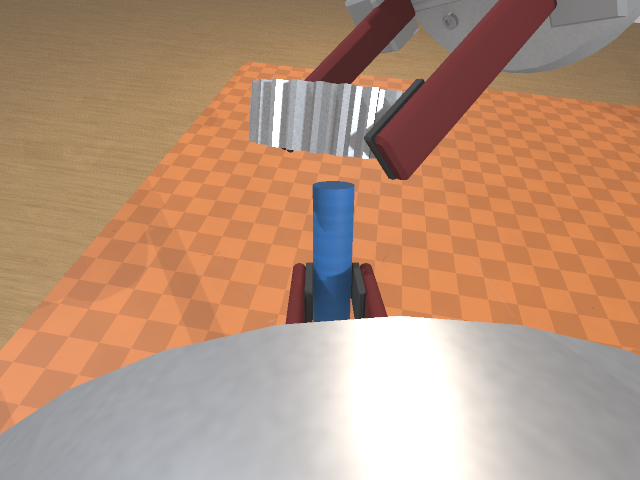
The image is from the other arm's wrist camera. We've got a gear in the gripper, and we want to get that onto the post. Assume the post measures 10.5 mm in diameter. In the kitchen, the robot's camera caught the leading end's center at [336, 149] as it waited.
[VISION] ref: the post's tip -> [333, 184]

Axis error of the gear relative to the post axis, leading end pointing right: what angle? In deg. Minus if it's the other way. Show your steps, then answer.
Leading end at [336, 149]
10 mm back along its center line: [341, 104]
If it were straight, that would be at [336, 104]
The difference has a component of 4.5 px right
At about 4.36 px/mm, that's 4.5 / 4.36 = 1.0 mm
Its back end leans asin(1.0 / 10) = 6° that way, so its leading end points left
So: -6
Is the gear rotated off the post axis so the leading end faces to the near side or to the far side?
Near side
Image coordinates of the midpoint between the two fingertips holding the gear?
[318, 147]
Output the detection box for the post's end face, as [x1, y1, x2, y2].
[312, 181, 354, 189]
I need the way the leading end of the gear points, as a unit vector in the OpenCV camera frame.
[-0.10, 0.95, 0.29]
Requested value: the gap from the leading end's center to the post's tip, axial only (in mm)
9.0 mm
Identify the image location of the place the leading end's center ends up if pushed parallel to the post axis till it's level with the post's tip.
[335, 186]
